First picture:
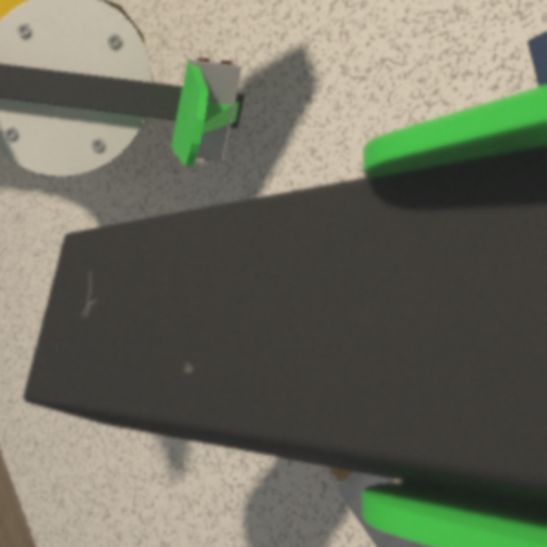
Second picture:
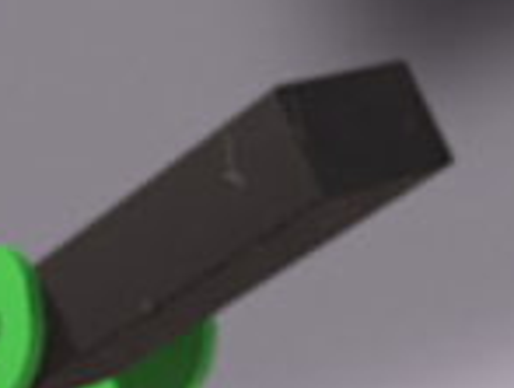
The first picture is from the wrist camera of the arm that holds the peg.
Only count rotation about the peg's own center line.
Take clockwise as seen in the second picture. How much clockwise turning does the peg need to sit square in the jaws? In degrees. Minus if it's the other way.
16

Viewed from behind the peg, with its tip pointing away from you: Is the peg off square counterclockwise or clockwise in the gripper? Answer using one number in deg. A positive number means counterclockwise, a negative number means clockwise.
-16

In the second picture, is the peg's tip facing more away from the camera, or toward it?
toward

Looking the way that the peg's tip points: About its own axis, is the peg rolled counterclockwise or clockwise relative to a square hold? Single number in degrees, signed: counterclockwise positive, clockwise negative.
-16
